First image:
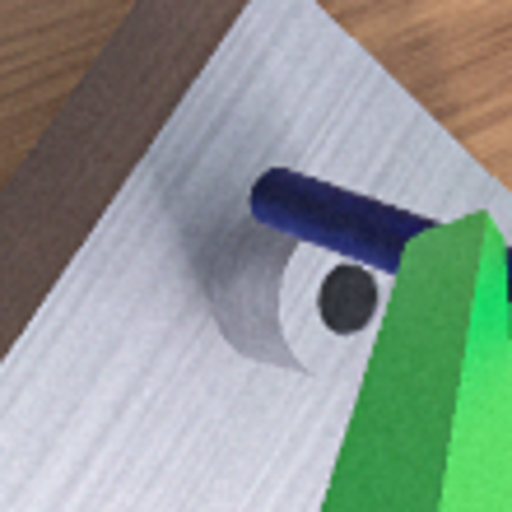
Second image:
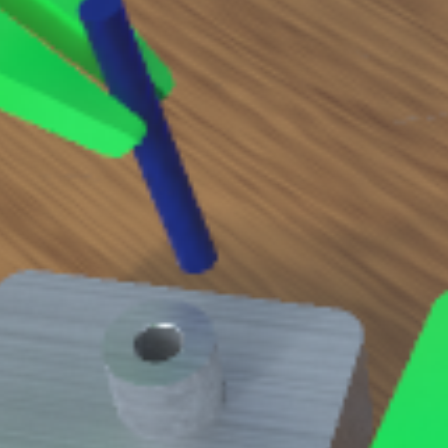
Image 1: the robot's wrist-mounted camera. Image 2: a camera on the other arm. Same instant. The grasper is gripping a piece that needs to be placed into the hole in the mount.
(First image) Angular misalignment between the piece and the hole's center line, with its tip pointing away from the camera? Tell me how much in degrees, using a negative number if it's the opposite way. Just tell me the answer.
-2
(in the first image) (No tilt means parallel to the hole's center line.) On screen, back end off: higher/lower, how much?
Lower, 7°
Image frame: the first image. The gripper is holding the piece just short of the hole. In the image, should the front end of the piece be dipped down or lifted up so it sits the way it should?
down
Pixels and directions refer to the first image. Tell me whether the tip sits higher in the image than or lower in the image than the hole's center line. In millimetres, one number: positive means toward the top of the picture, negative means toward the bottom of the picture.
+8.0
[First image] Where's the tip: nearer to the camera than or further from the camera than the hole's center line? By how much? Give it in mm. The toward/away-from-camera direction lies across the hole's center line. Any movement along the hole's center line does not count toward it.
nearer, 11.5 mm
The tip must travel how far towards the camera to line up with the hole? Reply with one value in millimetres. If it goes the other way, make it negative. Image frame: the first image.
-11.5
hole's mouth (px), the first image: x=348, y=298
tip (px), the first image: x=275, y=196
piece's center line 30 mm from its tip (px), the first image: x=486, y=274
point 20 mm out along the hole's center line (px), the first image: x=482, y=324
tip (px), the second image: x=198, y=258
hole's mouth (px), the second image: x=158, y=342
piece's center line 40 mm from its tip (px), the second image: x=119, y=57
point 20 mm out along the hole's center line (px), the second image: x=134, y=240
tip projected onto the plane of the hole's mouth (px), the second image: x=200, y=269
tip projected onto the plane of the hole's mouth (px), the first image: x=262, y=194
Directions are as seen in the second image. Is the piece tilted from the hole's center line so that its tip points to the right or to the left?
right
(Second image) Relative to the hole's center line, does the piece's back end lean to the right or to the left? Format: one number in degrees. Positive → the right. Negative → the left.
-7
